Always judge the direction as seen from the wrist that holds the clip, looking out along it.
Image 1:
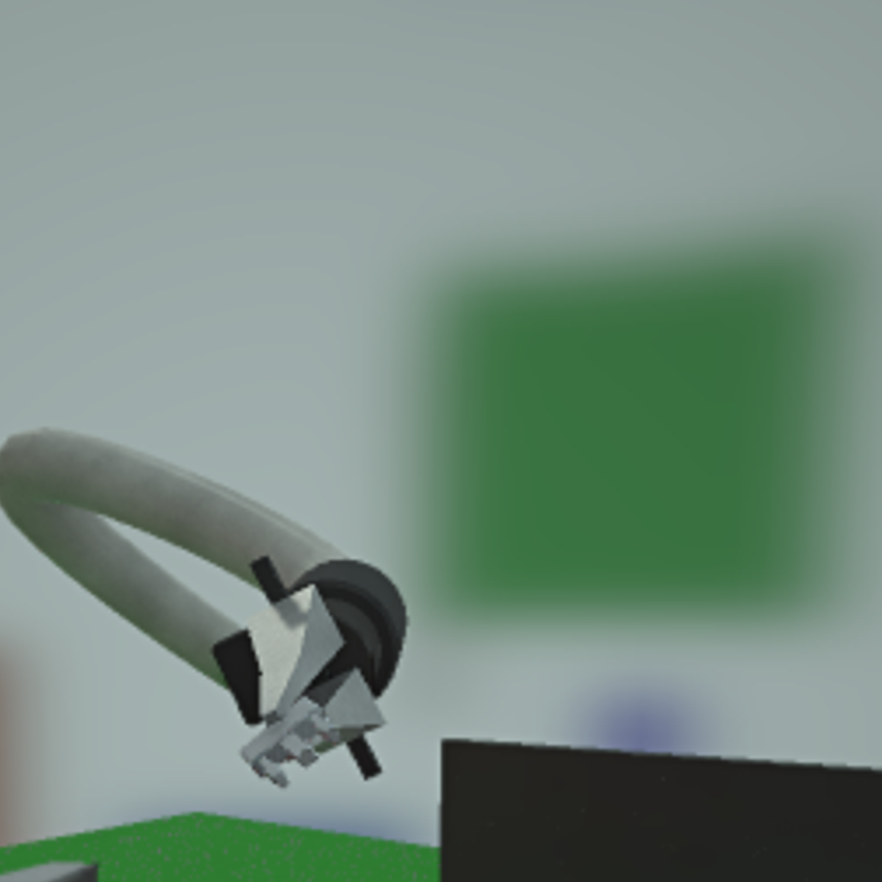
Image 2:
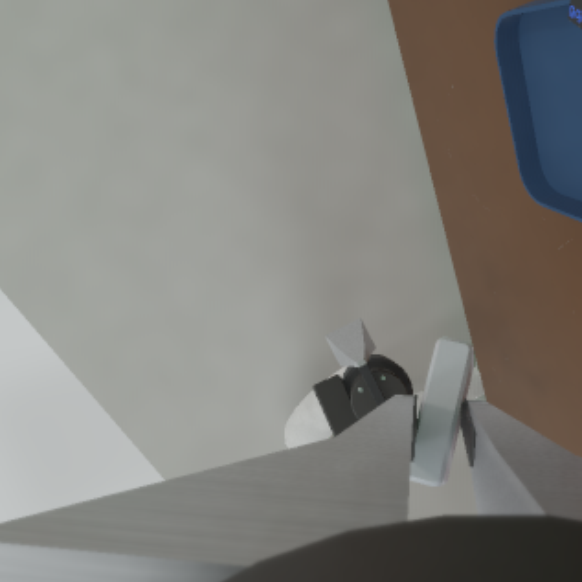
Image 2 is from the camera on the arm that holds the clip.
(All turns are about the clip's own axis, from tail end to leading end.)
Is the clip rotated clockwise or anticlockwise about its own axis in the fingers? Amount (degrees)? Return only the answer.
clockwise, 11 degrees
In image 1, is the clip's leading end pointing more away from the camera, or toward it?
toward
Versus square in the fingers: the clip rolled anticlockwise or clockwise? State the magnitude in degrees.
clockwise, 11 degrees
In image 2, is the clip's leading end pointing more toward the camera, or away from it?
away
